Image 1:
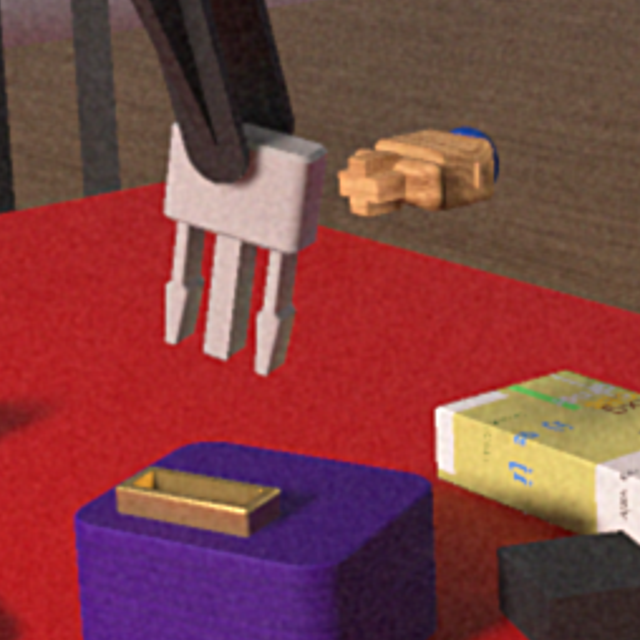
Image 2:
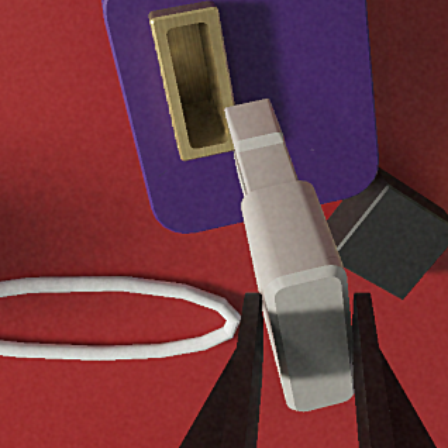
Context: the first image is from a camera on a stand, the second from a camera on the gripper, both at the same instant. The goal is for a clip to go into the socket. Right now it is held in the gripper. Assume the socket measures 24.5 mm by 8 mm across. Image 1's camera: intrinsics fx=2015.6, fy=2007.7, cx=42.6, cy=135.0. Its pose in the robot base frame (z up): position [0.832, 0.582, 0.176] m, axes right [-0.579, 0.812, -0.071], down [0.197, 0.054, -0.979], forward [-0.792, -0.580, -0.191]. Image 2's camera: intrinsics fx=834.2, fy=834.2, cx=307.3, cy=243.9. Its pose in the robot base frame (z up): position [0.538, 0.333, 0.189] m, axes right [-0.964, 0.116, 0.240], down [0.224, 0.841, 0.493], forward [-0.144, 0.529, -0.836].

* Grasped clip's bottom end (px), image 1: (224,351)
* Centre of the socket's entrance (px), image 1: (196,487)
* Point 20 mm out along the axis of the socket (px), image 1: (190,386)
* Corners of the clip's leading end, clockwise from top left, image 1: (164,340), (184,328), (285,362), (266,375)
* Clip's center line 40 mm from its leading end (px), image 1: (248,151)
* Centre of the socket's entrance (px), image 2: (198,88)
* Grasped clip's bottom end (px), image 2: (256,156)
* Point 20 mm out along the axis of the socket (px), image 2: (214,127)
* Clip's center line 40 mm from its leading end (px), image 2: (310,330)
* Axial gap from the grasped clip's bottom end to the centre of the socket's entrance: 25.7 mm
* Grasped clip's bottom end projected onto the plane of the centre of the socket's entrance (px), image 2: (231,102)
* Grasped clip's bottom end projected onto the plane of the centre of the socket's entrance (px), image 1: (231,480)
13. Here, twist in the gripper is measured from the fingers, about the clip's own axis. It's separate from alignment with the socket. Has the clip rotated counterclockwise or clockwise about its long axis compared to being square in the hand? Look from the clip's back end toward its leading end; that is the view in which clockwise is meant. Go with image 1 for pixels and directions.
Counterclockwise
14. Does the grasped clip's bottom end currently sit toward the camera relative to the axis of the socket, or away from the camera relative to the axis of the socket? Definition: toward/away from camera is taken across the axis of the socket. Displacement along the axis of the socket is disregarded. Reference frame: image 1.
Away
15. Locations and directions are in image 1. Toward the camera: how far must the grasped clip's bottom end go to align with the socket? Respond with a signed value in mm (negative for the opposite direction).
+2.6
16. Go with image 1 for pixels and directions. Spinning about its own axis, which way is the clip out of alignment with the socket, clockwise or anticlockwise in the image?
It's out anticlockwise.
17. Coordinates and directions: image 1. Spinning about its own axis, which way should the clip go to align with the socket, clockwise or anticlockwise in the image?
It should go clockwise.
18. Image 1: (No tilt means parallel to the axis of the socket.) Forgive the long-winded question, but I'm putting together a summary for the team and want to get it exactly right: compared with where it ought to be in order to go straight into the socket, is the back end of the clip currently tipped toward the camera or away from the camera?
Toward
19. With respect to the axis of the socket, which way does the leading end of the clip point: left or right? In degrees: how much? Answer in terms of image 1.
Left, 9 degrees
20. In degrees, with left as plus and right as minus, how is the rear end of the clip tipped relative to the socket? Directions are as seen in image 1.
-9°
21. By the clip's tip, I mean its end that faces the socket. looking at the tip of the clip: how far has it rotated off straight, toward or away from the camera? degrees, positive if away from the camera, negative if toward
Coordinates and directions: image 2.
-11°
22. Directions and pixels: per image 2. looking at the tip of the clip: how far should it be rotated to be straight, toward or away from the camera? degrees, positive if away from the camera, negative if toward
+11°
